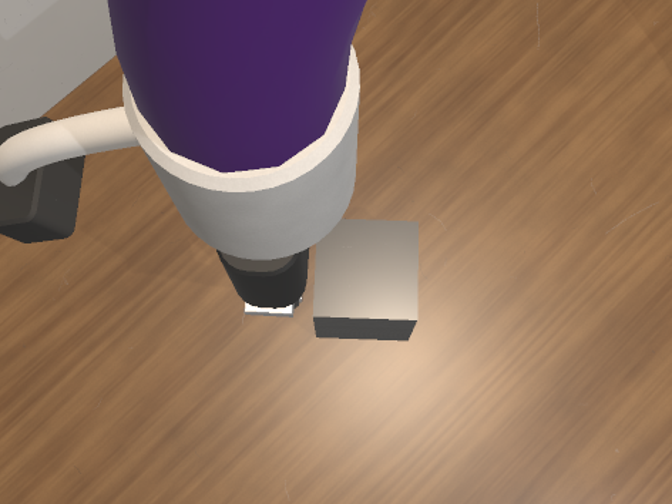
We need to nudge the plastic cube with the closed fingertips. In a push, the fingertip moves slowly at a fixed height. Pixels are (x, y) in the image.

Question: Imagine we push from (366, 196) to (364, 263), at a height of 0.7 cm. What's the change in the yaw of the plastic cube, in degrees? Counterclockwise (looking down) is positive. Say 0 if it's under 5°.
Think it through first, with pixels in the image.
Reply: In the image, it goes mostly down.
The center of mass is at (364, 282). Projected to the push's height, it's at (363, 292).
The push's line passes through the center of mass.
Pushing down, through the center of mass, slides it with almost no turn.
Answer: 0
